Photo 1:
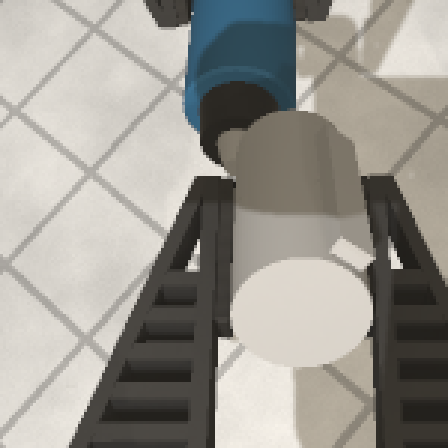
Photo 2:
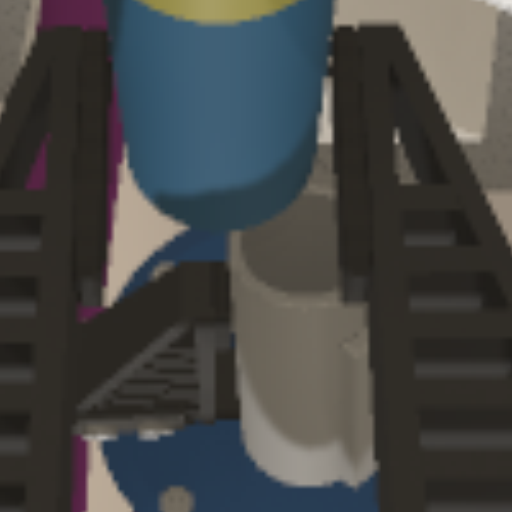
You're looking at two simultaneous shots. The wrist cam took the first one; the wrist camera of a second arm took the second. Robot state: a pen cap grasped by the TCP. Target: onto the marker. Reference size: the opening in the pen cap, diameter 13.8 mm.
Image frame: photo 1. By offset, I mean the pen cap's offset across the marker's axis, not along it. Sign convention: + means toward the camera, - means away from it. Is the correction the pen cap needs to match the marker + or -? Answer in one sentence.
The correction is -.
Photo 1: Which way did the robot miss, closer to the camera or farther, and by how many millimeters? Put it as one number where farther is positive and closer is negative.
-5 mm
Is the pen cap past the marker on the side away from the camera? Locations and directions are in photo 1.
No
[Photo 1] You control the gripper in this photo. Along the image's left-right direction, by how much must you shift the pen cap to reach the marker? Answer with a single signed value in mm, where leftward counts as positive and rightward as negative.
+8 mm
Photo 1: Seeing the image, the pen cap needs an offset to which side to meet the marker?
The left
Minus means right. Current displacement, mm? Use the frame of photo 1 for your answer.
-8 mm
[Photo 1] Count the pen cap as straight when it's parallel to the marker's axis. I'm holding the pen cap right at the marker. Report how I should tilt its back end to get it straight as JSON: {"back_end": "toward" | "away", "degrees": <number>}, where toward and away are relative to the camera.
{"back_end": "away", "degrees": 18}
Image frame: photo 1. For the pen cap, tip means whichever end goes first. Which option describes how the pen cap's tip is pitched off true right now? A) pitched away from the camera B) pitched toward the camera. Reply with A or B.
A
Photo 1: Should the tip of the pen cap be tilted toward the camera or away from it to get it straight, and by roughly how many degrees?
Toward the camera, 18°
